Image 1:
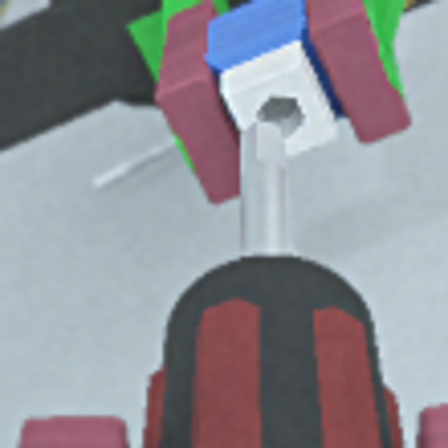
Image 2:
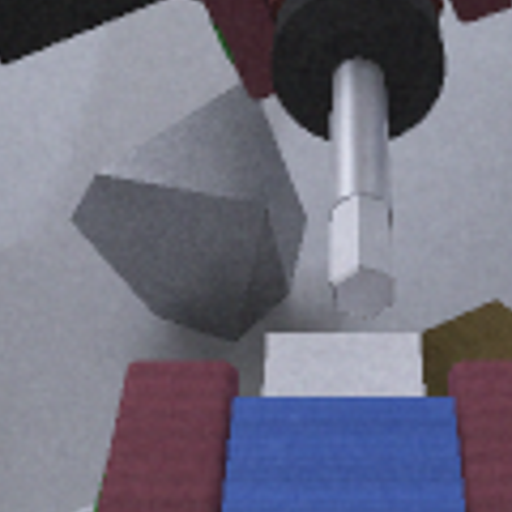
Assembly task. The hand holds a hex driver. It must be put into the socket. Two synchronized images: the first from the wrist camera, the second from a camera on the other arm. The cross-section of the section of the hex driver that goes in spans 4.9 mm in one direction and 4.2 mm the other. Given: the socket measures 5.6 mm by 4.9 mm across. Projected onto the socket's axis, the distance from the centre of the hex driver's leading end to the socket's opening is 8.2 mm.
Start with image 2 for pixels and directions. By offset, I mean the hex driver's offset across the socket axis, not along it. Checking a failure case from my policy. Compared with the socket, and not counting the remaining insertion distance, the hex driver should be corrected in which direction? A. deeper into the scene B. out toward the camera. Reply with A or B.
A
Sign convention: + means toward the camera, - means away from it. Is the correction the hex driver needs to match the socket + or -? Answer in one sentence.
The correction is -.
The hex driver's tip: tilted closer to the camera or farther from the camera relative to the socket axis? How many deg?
0.3° closer
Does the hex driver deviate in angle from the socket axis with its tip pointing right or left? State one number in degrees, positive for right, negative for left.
0.0
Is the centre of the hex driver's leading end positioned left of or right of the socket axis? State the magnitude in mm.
1 mm right
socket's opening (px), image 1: (280,117)
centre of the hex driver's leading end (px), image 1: (263,139)
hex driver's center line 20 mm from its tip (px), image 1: (266,234)
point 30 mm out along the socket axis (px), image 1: (289,255)
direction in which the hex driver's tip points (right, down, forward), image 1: [0.00, -0.52, 0.85]
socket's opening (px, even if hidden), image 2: (343,392)
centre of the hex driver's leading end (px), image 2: (363,294)
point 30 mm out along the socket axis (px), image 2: (343,165)
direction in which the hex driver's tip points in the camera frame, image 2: [0.00, 0.49, -0.87]
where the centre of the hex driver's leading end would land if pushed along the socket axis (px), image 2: (364,368)
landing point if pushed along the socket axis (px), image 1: (262,107)
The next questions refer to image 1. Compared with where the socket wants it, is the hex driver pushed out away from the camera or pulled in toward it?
Pulled in
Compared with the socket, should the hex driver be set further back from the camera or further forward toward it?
Further back
